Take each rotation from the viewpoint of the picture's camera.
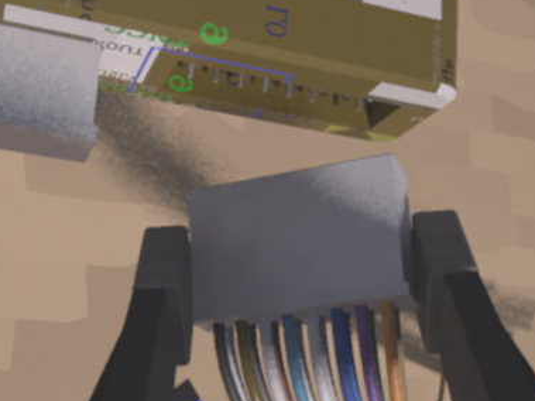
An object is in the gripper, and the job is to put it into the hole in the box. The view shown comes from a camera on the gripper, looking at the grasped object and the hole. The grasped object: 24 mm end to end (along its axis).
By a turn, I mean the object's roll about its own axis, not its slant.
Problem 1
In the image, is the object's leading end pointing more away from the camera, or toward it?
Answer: away

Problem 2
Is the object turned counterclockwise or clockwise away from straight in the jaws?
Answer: counterclockwise
